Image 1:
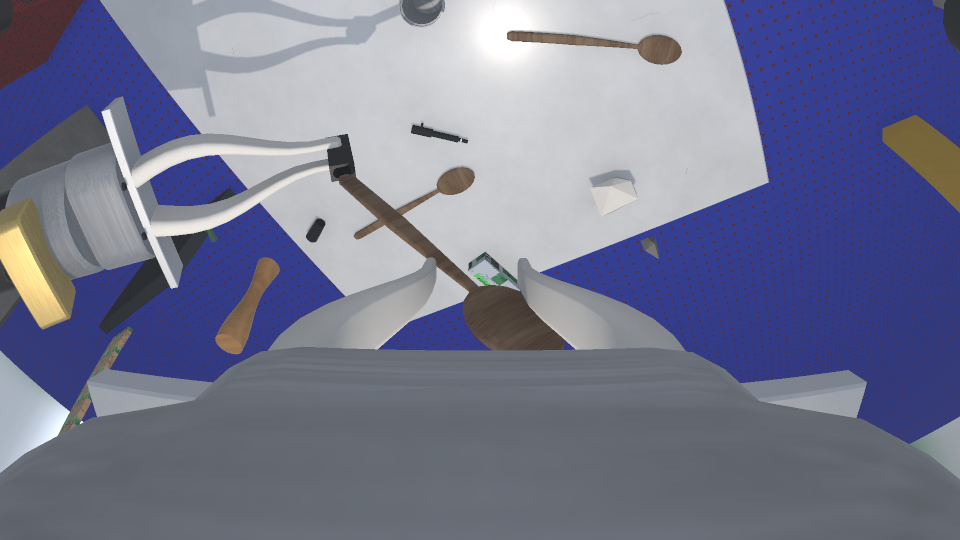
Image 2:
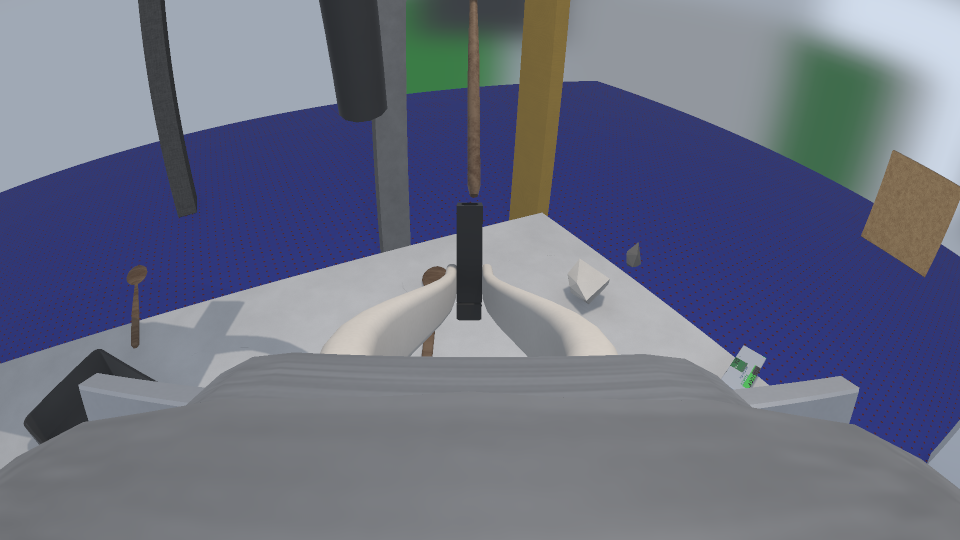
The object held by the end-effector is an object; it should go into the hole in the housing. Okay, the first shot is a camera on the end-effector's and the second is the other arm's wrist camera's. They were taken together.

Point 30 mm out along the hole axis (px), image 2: (470, 123)
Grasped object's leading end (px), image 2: (474, 195)
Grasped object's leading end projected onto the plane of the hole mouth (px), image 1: (343, 174)
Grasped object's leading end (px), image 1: (343, 177)
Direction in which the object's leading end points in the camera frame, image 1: [-0.62, -0.49, 0.62]
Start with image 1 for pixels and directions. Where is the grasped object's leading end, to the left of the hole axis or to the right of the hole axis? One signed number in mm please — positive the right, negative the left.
0.0
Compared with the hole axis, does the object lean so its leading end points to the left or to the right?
Left
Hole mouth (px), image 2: (469, 204)
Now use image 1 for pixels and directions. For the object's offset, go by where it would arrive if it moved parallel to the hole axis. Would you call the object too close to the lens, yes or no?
No
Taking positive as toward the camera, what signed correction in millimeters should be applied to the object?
+1.6 mm
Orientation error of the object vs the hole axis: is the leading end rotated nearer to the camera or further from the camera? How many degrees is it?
0 degrees
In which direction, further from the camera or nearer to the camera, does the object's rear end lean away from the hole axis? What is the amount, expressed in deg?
0 degrees
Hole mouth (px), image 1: (342, 172)
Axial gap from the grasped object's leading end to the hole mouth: 3.2 mm
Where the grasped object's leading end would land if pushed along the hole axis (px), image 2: (474, 204)
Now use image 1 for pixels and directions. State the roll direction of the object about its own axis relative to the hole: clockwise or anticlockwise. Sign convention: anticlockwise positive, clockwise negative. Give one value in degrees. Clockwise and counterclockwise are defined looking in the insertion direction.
0
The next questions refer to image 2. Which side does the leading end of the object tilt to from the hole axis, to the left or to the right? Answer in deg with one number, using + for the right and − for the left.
1
